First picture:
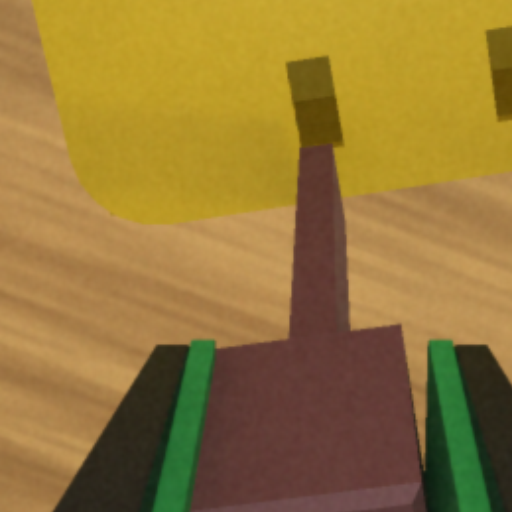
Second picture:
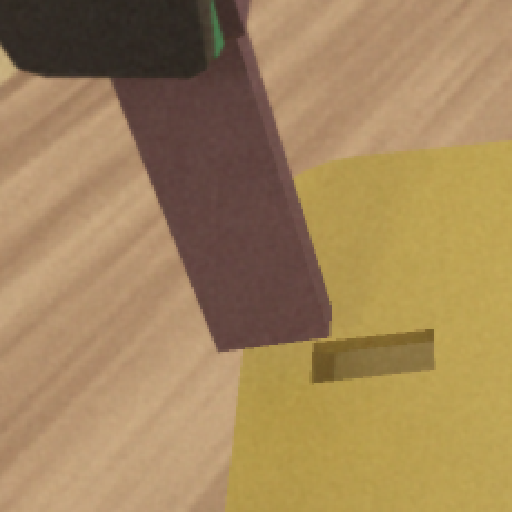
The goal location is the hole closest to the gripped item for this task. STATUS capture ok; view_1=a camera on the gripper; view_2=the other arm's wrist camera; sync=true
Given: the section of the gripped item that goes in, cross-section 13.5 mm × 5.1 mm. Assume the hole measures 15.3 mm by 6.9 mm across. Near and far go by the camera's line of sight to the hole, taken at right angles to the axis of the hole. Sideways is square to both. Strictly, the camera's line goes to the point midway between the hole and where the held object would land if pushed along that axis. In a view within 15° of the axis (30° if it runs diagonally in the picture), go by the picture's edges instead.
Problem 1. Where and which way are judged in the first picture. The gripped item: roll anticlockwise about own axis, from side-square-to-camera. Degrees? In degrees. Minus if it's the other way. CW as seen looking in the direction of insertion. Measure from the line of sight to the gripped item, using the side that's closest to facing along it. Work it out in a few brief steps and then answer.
Across its leading end, its midline runs from (312, 184) to (333, 181)
Square to the camera, that would run from (312, 182) to (333, 182)
So it's rolled about 9° anticlockwise
Final answer: +9

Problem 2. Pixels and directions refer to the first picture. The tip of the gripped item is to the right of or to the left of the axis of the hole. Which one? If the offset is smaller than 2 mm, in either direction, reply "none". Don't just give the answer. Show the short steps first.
Leading end at (322, 182), hole at (315, 104)
Gap along the axis ≈ 5.1 mm
Pushed straight in, it lands at (322, 168)
Its miss has a component of 8.2 px to the right
Scale that way ≈ 6.3 px/mm
Offset = 8.2 / 6.3 = 1.3 mm
Final answer: none

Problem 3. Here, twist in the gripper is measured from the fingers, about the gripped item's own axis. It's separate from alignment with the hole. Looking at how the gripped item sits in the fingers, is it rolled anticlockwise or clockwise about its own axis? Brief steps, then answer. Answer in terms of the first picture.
Across its leading end, its midline runs from (312, 184) to (333, 181)
Square in the fingers, that would run from (312, 182) to (333, 182)
So it's rolled about 9° anticlockwise
Final answer: anticlockwise

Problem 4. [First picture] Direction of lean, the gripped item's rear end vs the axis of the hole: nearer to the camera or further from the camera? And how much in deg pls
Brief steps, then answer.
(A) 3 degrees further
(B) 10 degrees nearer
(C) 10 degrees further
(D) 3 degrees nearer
If it were straight, the gripped item would be seen about 25° from end-on
It's seen about 28° from end-on
Its rear end leans 28 - 25 = 3° further from the camera, so its leading end points nearer to the camera
Final answer: A

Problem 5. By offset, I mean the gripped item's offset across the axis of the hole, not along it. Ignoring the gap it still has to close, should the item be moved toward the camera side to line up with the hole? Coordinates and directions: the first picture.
Yes

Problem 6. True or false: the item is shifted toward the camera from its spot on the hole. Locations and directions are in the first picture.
False
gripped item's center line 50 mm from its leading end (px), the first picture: (322, 415)
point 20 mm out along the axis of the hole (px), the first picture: (314, 156)
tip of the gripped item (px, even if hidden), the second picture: (277, 334)
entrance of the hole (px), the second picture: (373, 355)
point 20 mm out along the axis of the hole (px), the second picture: (348, 240)
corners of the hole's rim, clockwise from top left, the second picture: (312, 342), (433, 329), (434, 369), (310, 383)
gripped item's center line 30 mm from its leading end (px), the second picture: (212, 146)
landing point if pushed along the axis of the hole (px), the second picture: (285, 362)
